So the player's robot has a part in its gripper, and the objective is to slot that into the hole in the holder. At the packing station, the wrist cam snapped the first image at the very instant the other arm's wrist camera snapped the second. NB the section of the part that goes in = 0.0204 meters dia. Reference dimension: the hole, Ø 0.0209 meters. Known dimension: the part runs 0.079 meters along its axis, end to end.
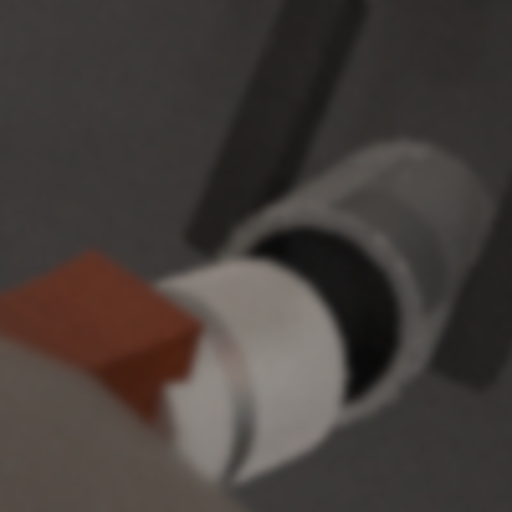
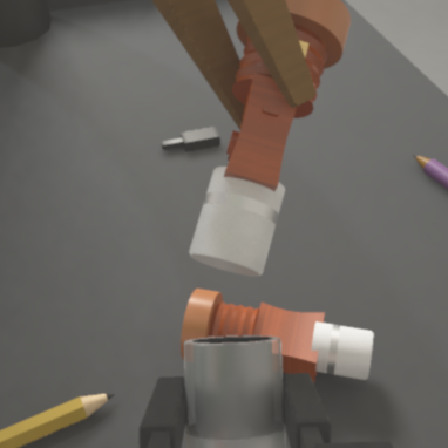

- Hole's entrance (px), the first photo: (310, 319)
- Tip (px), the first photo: (266, 357)
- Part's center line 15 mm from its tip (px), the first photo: (164, 395)
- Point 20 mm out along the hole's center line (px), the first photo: (244, 374)
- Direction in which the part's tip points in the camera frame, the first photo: [0.71, -0.12, 0.70]
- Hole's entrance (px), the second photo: (232, 339)
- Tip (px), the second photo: (225, 265)
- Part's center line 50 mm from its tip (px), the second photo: (272, 97)
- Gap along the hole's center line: 19.5 mm
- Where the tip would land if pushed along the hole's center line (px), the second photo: (227, 340)
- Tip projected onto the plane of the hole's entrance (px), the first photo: (328, 304)
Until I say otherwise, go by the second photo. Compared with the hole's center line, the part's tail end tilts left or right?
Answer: Right
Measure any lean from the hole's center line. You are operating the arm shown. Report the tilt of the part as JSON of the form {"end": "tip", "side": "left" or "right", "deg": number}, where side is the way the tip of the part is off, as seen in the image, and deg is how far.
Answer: {"end": "tip", "side": "left", "deg": 18}
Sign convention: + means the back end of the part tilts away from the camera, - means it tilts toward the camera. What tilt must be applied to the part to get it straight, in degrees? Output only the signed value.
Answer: -6
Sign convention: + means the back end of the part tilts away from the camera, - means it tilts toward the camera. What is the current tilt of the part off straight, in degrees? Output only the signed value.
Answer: +6
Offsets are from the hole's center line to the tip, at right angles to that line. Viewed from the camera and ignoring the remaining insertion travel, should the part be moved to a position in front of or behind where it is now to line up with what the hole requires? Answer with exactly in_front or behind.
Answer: behind
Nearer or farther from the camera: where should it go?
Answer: farther
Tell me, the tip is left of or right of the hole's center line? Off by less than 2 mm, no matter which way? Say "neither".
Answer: neither
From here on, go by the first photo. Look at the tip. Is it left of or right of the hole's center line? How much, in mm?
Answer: Right, 2.1 mm
